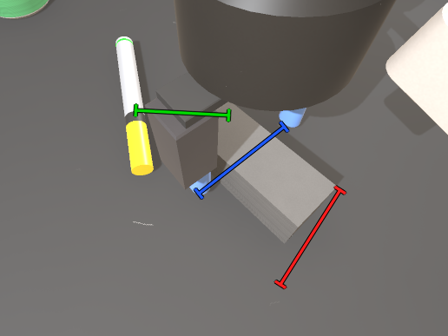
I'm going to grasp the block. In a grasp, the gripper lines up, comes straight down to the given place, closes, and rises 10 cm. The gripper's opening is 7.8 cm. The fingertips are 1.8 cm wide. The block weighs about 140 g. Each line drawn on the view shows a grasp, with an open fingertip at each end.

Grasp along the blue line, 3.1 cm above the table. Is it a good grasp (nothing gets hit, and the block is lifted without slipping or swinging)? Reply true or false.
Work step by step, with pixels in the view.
Open fingertips: (198, 193) and (284, 126)
Way in: clear.
The fingers overlap it by 0.7 cm from their tips.
Width at the pads: 3.6 cm
Once gripped, the pads press on it head-on.
Weight: about 140 g
Center of mass: (247, 162), 0.1 cm horizontally from the middle of where it's gripped
The pads can hold that.
Answer: true
